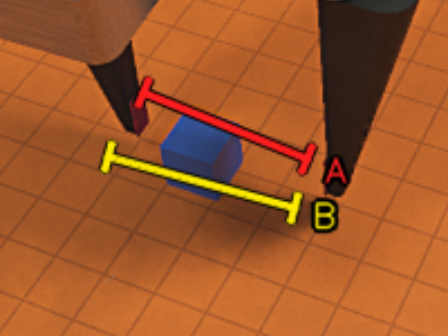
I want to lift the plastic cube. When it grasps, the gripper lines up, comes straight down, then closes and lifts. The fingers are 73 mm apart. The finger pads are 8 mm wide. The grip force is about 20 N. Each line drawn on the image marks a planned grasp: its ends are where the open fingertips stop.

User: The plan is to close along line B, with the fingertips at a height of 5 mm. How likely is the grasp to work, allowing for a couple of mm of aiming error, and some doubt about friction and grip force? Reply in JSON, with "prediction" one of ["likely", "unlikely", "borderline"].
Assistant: {"prediction": "likely"}
